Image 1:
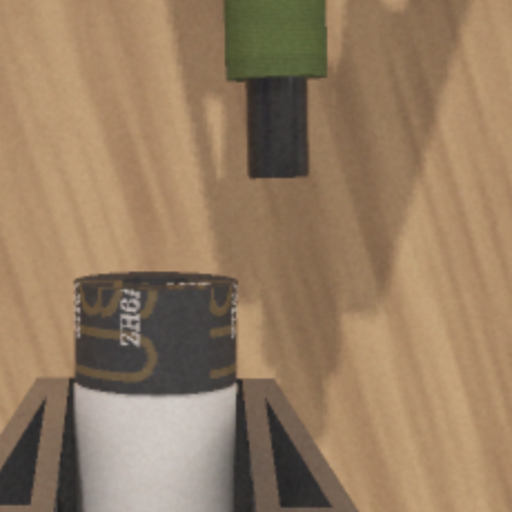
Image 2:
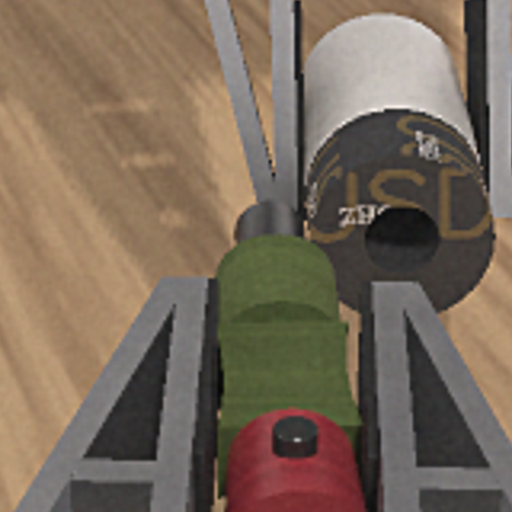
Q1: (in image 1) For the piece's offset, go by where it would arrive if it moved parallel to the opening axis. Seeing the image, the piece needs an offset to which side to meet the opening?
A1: The left
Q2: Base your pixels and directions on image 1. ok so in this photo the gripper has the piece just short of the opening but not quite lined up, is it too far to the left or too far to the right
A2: too far to the right
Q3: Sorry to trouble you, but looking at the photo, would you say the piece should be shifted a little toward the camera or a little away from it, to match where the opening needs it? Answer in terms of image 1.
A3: away
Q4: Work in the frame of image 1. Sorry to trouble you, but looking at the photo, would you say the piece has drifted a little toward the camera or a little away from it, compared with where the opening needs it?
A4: toward
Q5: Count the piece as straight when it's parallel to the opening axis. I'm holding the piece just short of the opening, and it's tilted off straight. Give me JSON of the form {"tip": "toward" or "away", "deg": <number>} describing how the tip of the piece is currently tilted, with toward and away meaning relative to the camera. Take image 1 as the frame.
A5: {"tip": "toward", "deg": 2}
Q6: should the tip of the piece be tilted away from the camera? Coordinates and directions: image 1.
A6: yes
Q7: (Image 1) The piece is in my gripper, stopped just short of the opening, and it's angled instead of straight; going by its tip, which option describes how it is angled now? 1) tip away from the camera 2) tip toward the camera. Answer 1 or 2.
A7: 2
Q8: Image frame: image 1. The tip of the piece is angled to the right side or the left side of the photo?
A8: It is angled to the right side.
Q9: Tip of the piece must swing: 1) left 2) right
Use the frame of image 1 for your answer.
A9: 1
